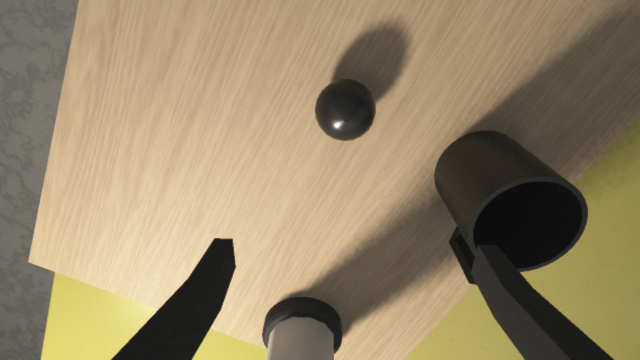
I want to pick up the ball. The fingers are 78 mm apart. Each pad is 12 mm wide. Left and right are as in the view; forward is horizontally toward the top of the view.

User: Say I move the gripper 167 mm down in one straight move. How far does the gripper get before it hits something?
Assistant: All the way
